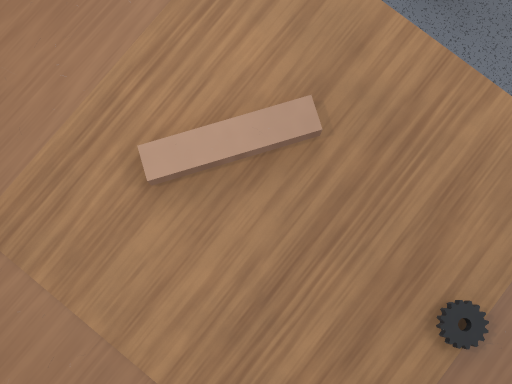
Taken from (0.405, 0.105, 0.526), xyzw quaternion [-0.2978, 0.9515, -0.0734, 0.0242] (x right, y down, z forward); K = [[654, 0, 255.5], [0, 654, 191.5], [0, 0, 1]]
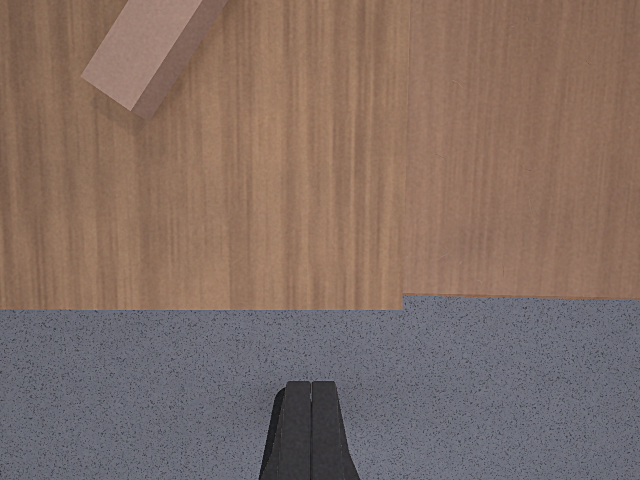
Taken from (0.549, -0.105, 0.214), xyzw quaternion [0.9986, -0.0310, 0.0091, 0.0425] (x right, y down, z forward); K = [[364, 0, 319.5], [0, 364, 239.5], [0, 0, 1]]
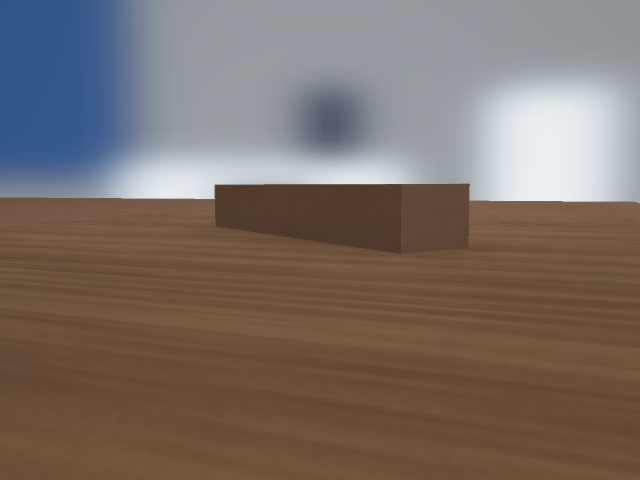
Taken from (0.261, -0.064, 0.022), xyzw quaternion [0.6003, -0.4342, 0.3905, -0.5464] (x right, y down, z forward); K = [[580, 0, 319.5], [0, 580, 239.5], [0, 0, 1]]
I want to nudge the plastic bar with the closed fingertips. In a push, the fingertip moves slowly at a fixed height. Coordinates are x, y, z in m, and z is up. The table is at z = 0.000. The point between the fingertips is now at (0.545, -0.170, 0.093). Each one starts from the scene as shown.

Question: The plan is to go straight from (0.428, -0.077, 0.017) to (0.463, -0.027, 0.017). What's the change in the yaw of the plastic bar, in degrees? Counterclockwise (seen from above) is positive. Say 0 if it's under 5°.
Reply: 0

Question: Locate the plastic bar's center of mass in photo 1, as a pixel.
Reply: (230, 140)

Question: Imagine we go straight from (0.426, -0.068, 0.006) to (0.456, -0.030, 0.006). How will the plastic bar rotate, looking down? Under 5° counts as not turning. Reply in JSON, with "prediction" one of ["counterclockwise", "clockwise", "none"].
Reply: {"prediction": "none"}

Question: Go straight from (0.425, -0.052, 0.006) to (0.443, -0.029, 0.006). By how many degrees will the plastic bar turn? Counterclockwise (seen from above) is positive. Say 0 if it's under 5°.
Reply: 0

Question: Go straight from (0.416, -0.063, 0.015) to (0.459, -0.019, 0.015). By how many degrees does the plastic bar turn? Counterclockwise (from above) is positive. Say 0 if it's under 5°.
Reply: 0

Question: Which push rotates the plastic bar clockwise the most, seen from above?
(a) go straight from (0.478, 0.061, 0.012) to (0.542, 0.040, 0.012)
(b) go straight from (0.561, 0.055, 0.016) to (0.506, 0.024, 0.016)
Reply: (a)

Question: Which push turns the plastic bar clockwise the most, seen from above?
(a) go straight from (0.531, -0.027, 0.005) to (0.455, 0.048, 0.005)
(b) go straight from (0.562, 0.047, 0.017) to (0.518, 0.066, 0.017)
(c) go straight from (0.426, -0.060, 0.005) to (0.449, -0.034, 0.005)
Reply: (a)
